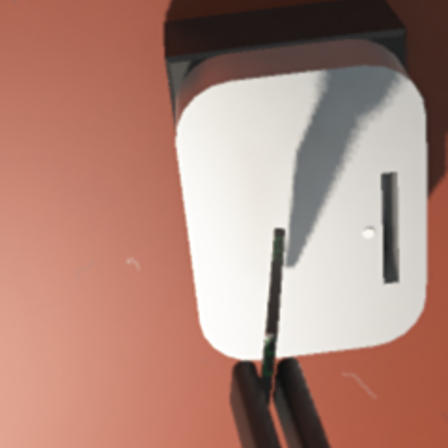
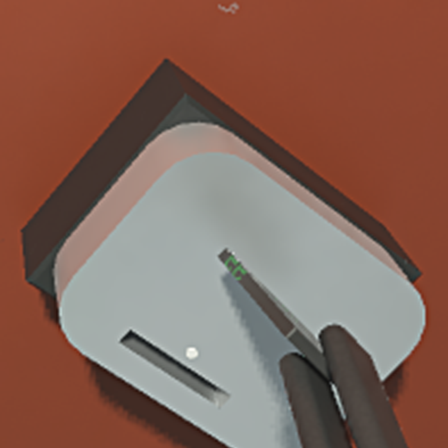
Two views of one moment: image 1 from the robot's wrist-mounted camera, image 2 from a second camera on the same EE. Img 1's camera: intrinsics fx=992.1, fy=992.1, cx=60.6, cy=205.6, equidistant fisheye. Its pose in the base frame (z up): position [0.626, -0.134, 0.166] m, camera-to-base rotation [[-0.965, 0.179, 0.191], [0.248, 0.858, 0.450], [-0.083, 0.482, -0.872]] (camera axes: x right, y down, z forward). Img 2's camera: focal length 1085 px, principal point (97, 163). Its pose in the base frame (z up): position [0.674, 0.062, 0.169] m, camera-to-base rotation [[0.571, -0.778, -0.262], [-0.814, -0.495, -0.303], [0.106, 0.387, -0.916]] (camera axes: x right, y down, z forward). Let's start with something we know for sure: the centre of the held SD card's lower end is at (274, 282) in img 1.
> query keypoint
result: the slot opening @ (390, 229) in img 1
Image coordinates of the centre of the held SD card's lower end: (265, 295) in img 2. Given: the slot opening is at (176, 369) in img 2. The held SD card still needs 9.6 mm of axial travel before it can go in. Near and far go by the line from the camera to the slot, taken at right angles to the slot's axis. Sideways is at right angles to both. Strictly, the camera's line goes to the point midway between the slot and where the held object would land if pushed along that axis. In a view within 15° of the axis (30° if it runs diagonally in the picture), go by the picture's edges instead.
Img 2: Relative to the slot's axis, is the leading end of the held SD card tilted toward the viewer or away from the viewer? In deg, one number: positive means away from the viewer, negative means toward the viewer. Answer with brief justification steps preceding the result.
Leading end at (265, 295)
20 mm back along its center line: (310, 346)
If it were straight, that would be at (297, 360)
The difference has a component of 7.3 px toward the viewer
At about 5.33 px/mm, that's 7.3 / 5.33 = 1.4 mm
Its rear end leans asin(1.4 / 20) = 4° that way, so its leading end points away from the viewer
Answer: 4
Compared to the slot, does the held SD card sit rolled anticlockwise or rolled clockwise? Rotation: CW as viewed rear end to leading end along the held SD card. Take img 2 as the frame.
clockwise
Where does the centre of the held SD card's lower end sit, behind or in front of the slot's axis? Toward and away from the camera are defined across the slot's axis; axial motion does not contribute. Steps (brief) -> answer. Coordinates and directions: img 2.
Img 2: leading end at (265, 295), slot at (176, 369)
Img 1: leading end at (274, 282), slot at (390, 229)
Let g be the gap along the axis, d the offset away from img 2's camera, and s the offset to the right in img 2
s ≈ 19.7 mm
In img 2 it looks -7.5 mm out along the axis: 0.57 g + 0.82 d - 0.07 s = -7.5
In img 1 it looks 1.0 mm out along the axis: 0.54 g - 0.56 d - 0.62 s = 1.0
Solving: g = 9.7 mm, d = -14.2 mm
Answer: in front
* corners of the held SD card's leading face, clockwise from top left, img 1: (274, 226), (285, 227), (274, 333), (264, 332)
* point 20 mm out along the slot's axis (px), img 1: (412, 286)
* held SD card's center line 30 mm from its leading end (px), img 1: (265, 384)
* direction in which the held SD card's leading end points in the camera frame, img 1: [0.22, -0.49, 0.84]
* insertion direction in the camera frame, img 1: [0.08, -0.48, 0.87]
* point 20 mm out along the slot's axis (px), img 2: (196, 435)
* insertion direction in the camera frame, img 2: [-0.11, -0.39, 0.92]
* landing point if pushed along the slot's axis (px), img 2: (252, 269)
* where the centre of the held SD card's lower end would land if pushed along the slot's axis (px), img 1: (269, 255)
